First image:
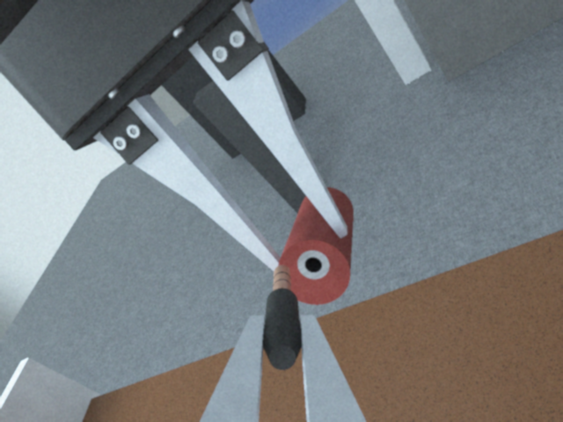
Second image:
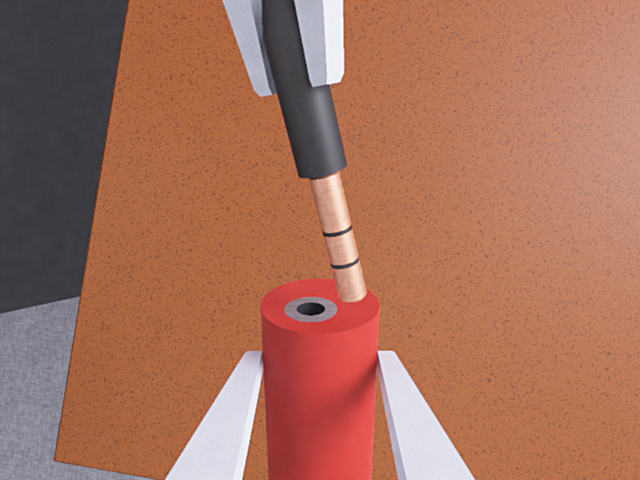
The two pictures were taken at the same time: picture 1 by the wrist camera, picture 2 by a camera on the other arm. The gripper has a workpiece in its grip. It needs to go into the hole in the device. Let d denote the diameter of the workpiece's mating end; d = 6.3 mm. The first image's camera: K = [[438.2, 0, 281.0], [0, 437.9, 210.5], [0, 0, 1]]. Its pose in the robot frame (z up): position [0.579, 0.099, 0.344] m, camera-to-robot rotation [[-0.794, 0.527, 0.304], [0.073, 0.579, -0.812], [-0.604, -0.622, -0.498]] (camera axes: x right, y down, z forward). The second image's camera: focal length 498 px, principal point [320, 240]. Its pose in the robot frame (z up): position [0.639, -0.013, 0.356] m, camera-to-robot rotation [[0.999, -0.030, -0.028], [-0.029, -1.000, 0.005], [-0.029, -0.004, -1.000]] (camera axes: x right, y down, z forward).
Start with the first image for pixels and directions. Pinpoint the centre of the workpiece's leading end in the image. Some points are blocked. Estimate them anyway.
[282, 271]

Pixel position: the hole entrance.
[313, 264]

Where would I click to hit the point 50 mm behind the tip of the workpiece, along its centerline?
[282, 332]

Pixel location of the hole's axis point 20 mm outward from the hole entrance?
[307, 290]

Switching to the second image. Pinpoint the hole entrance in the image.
[310, 308]

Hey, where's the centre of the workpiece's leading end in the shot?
[353, 298]

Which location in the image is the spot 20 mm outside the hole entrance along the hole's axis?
[310, 230]

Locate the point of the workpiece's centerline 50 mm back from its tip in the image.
[298, 68]

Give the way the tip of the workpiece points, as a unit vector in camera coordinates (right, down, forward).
[0.23, 0.91, 0.36]

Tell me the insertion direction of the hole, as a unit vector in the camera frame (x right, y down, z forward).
[0.00, 0.94, 0.35]

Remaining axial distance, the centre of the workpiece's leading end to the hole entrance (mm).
6.0 mm

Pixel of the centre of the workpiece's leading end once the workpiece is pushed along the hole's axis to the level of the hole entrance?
[352, 322]

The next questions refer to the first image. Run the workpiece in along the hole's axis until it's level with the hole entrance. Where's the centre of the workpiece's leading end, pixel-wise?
[284, 264]

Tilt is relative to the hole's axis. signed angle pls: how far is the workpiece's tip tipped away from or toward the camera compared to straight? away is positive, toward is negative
+11°

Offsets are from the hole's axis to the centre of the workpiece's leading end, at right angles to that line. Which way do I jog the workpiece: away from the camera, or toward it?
toward

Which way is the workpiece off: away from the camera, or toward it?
away

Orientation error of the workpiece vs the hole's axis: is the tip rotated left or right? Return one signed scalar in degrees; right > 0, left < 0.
-7
